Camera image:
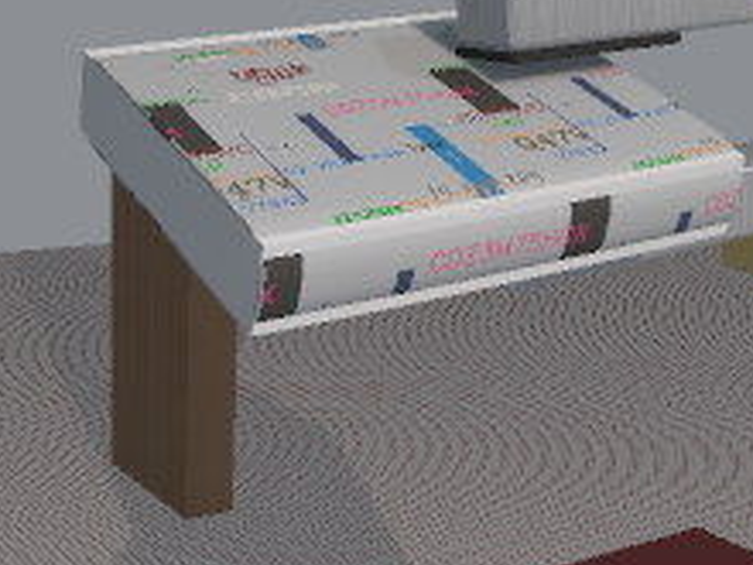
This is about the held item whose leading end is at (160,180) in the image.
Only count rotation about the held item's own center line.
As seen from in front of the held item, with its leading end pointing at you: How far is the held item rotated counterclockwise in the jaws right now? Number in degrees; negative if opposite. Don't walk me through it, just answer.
-19

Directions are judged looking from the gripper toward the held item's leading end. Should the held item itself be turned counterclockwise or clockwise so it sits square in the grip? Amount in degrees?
19° clockwise

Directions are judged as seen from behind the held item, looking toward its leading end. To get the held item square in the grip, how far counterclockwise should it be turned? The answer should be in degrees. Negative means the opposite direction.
-19
